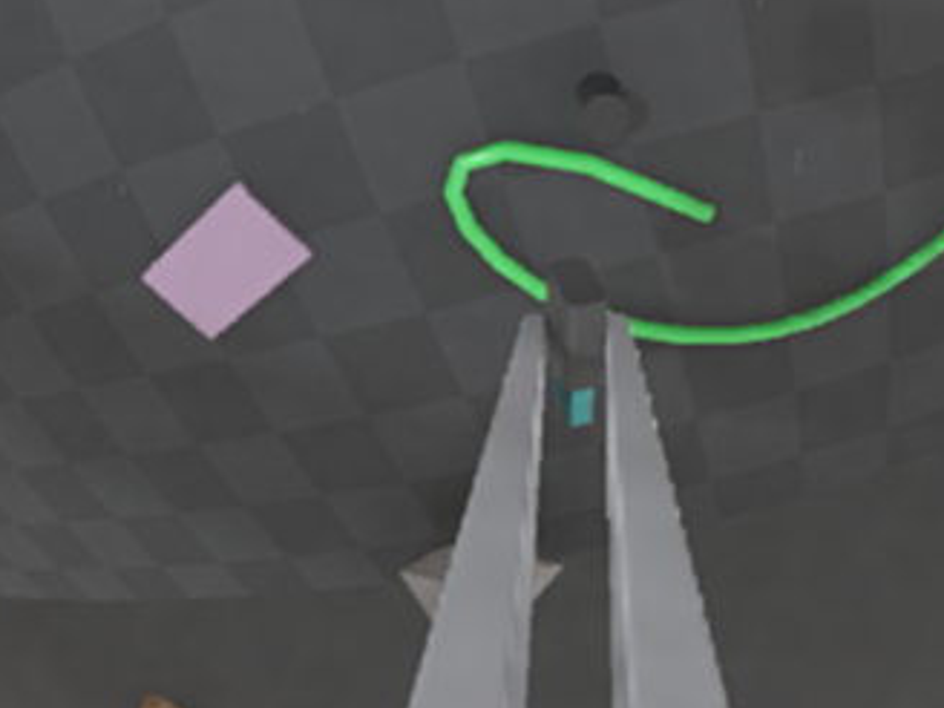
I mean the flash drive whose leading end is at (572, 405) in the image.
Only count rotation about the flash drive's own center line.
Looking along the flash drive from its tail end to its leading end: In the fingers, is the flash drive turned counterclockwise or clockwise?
counterclockwise

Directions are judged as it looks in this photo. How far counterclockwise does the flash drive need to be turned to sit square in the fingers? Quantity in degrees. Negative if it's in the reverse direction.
-19
